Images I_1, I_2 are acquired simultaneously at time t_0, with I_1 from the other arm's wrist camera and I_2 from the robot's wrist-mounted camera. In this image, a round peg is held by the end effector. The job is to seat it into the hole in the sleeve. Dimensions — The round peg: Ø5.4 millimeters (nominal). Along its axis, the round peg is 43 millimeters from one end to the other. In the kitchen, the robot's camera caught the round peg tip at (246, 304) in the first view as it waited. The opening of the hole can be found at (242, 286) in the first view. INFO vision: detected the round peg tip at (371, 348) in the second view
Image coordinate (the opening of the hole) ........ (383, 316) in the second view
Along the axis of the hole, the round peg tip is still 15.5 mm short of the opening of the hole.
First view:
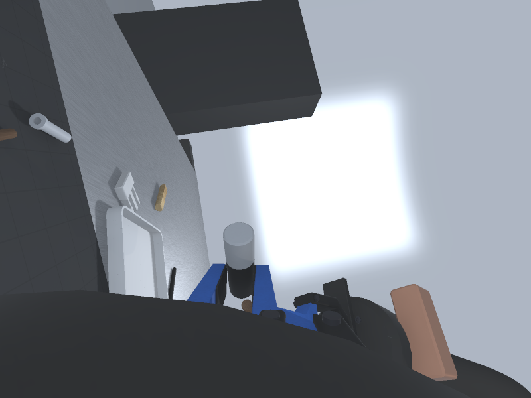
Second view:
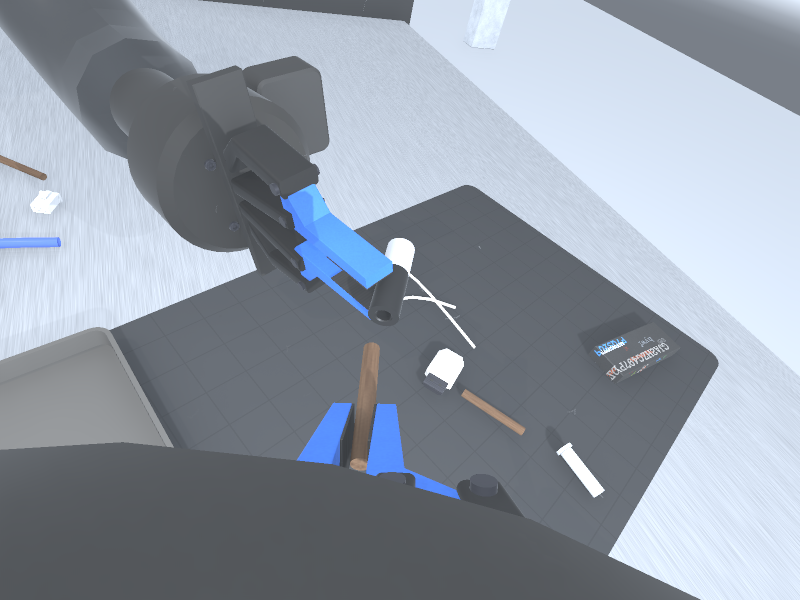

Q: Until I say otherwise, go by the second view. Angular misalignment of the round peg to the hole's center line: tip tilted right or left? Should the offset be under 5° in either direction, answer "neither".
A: left

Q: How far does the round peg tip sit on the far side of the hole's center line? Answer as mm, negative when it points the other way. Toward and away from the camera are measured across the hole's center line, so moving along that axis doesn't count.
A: -1.6

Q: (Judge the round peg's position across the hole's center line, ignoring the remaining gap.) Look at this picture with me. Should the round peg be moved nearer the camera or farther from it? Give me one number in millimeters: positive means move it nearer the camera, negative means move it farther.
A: -1.6 mm

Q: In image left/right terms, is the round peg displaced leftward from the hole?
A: Yes

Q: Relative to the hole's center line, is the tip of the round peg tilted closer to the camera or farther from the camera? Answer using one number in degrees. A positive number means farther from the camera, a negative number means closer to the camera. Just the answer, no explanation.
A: +15

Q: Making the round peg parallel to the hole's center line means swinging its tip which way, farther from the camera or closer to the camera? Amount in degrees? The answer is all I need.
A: closer, 15°
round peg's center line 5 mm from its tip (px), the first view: (249, 308)
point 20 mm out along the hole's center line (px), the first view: (243, 308)
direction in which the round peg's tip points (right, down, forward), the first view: [-0.20, -0.59, -0.78]
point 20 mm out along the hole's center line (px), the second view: (371, 363)
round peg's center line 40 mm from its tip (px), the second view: (361, 453)
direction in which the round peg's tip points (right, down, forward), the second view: [0.01, -0.60, 0.80]
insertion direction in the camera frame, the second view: [0.18, -0.75, 0.63]
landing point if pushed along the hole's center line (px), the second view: (381, 312)
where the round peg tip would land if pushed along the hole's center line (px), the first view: (245, 288)
